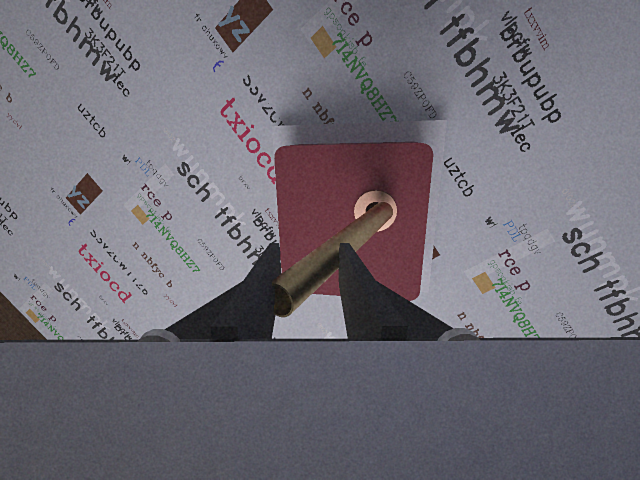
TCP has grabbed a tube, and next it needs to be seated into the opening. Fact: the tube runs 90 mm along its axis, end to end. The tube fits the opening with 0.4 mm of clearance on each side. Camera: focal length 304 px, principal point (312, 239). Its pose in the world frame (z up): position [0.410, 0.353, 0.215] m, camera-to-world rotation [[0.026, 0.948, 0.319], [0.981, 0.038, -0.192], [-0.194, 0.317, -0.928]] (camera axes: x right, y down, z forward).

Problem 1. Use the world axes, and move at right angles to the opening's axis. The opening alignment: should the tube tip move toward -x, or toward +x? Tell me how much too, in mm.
3 mm +x

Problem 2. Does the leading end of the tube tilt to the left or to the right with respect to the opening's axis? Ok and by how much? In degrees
18° right

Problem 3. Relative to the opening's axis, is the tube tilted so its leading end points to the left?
No

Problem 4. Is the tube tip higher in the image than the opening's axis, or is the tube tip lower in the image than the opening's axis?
Higher

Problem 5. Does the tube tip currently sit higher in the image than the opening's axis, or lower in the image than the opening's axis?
Higher

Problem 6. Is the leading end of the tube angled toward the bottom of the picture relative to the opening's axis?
No

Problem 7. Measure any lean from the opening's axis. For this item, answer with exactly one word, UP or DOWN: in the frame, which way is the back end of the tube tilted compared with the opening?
DOWN

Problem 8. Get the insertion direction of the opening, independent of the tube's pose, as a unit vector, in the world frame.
[0.00, 0.00, -1.00]

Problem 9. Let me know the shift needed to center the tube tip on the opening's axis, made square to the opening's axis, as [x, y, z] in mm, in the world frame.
[2.7, -3.9, 0.0]

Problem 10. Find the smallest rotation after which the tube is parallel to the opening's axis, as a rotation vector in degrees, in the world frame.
[-18, -2, 0]

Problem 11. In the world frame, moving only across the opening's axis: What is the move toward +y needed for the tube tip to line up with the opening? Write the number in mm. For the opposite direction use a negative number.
-4
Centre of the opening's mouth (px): (375, 211)
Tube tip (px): (383, 211)
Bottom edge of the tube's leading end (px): (382, 220)
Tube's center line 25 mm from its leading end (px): (365, 226)
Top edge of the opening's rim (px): (375, 201)
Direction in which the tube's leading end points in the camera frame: [0.49, -0.32, 0.81]
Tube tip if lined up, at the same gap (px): (375, 216)
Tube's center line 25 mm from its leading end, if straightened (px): (384, 225)
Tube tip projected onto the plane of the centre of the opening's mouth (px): (382, 206)
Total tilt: 18°
